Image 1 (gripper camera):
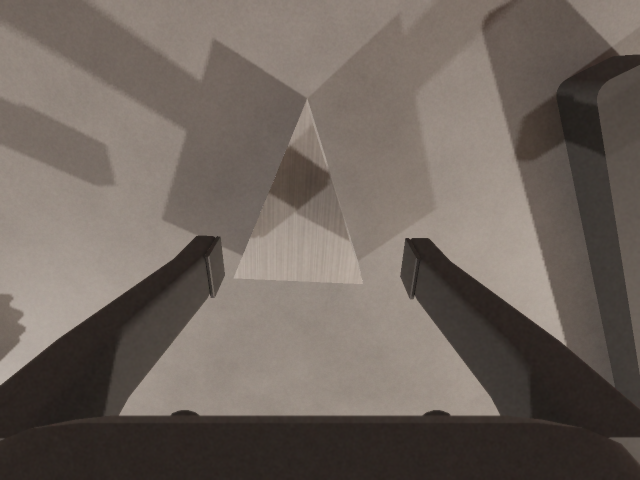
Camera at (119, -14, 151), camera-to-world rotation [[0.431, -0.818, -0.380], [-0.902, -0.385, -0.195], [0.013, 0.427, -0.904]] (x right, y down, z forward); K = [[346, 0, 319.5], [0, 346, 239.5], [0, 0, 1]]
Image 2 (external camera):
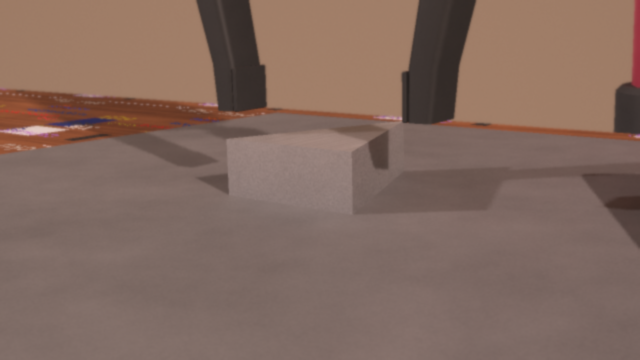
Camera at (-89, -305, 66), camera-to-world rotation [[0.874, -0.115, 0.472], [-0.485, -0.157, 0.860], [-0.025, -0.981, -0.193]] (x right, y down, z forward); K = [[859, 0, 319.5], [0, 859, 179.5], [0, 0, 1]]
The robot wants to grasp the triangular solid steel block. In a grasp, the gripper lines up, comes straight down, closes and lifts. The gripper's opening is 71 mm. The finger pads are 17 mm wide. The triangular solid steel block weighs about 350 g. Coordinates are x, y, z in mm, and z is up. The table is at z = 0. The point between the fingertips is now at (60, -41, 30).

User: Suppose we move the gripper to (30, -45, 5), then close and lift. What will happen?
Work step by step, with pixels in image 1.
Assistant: Open fingertips: (223, 285) and (366, 286)
Their height above the table: 5 mm
Way in: clear.
Between the pads: nothing. They close 2 mm to the side of it.
Answer: The fingers miss it, and close on air.
